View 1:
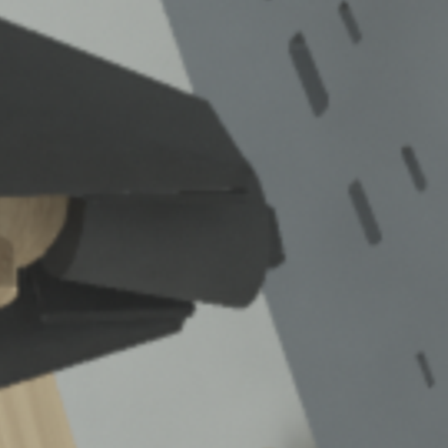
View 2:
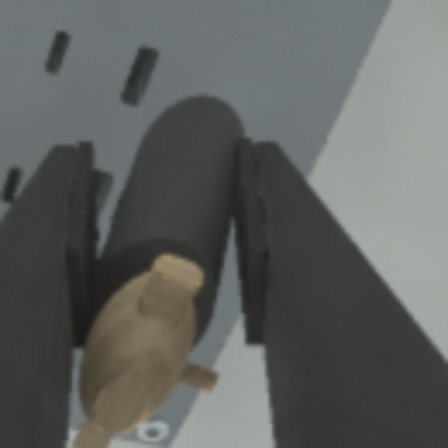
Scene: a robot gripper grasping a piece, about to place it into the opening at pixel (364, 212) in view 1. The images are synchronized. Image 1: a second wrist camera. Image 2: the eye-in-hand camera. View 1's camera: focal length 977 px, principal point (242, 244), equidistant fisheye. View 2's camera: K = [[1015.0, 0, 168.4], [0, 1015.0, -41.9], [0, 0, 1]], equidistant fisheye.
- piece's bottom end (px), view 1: (274, 237)
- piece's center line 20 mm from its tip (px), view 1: (153, 209)
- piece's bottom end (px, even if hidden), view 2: (196, 134)
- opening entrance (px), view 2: (139, 76)
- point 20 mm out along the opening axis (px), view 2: (148, 147)
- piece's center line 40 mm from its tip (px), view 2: (136, 351)
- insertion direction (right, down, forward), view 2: [-0.08, -0.34, 0.94]
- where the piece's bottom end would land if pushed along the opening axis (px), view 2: (188, 100)
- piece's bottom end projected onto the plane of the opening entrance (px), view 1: (332, 231)

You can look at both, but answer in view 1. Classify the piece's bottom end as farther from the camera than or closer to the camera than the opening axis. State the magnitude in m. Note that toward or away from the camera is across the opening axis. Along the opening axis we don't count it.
farther, 0.0079 m

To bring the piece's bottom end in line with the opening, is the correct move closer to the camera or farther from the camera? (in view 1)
closer

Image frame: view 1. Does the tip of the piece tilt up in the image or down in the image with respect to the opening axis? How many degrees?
down, 15°

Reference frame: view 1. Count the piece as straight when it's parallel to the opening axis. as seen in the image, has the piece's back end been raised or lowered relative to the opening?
it's been raised.

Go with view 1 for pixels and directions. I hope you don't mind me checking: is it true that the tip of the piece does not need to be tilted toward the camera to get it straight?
No

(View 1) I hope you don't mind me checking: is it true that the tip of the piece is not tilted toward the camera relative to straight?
Yes

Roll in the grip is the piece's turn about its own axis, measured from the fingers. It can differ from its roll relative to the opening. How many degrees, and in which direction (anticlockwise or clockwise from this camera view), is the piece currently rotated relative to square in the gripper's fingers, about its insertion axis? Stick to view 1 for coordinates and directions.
19°, clockwise

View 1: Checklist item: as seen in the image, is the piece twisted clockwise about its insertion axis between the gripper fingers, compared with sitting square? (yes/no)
Yes

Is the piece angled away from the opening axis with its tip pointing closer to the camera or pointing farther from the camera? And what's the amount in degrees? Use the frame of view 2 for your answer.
closer, 4°

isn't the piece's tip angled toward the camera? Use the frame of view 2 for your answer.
yes
